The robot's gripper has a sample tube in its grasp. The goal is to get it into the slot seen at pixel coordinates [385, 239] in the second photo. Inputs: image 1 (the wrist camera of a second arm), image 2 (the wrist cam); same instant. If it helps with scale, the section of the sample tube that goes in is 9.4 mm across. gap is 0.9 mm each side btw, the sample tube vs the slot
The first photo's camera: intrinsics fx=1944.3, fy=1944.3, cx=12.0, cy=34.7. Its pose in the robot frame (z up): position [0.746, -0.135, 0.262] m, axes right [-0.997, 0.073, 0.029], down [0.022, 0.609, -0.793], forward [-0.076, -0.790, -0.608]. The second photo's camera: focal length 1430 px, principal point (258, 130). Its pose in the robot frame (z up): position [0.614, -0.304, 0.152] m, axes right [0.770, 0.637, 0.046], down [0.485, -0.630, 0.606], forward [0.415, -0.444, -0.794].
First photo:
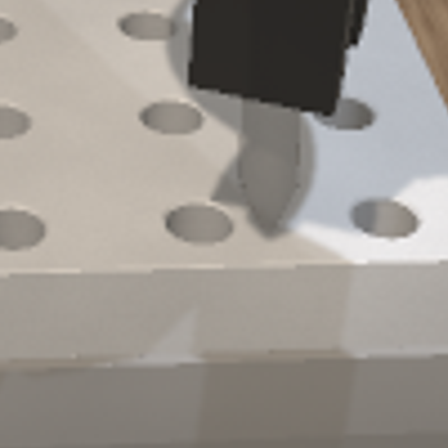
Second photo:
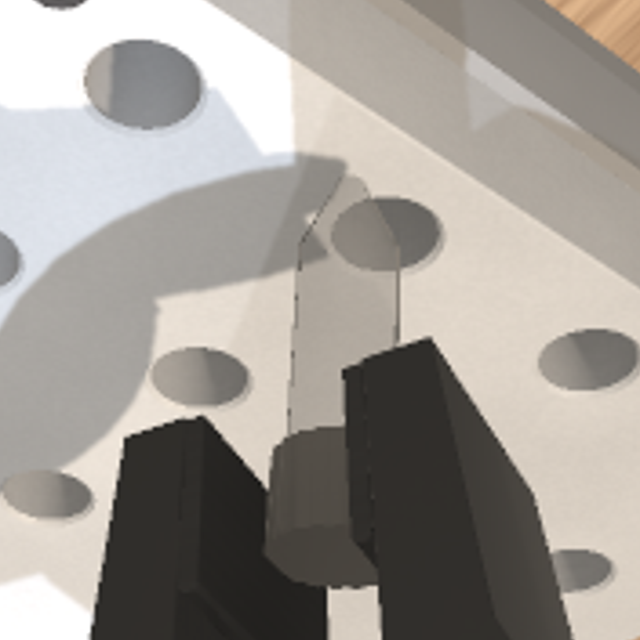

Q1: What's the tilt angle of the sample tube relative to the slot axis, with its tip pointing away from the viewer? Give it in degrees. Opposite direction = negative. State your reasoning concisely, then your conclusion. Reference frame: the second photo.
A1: Tip at (351, 182)
30 mm back along its center line: (341, 458)
If it were straight, that would be at (362, 435)
The difference has a component of 24.7 px away from the viewer
At about 7.22 px/mm, that's 24.7 / 7.22 = 3.4 mm
Its tail end leans asin(3.4 / 30) = 7° that way, so its tip points toward the viewer
So: -7

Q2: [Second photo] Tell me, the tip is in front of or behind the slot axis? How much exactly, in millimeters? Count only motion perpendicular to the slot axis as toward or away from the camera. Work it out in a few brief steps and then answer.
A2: The second photo: tip at (351, 182), slot at (385, 239)
The first photo: tip at (267, 227), slot at (199, 221)
Let g be the gap along the axis, d the offset away from the second photo's camera, and s the offset to the right in the second photo
s ≈ -3.1 mm
In the second photo it looks -5.8 mm out along the axis: 0.72 g + 0.69 d + 0.01 s = -5.8
In the first photo it looks 11.0 mm across the axis (right is positive): -0.84 d - 0.54 s = 11.0
Solving: g = 2.6 mm, d = -11.1 mm
So: in front, 11.1 mm

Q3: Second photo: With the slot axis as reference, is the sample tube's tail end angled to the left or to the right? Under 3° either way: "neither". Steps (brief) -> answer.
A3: Tip at (351, 182)
30 mm back along its center line: (341, 458)
If it were straight, that would be at (362, 435)
The difference has a component of 22.8 px to the left
At about 12.14 px/mm, that's 22.8 / 12.14 = 1.9 mm
Its tail end leans asin(1.9 / 30) = 4° that way, so its tip points to the right
So: left
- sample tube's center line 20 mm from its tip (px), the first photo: (271, 118)
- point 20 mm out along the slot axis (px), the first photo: (208, 121)
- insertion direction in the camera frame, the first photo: [-0.02, 0.85, 0.53]
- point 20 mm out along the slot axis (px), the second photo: (395, 393)
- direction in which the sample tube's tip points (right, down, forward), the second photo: [0.07, -0.75, 0.66]
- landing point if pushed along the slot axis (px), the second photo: (350, 163)
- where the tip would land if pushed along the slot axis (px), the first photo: (265, 240)
